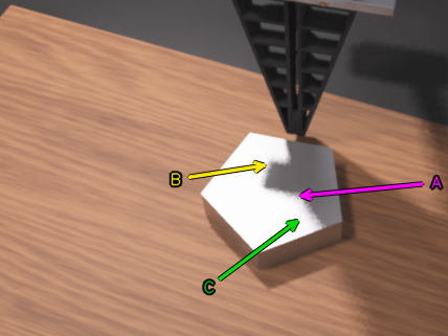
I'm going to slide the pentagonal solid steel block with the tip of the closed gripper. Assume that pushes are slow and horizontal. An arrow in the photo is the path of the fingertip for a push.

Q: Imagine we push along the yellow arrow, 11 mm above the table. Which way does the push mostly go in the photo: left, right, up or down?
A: right

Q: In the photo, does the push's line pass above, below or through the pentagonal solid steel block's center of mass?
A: Above it

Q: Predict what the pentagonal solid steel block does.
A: It slides, and turns clockwise by about 25° (seen from above).
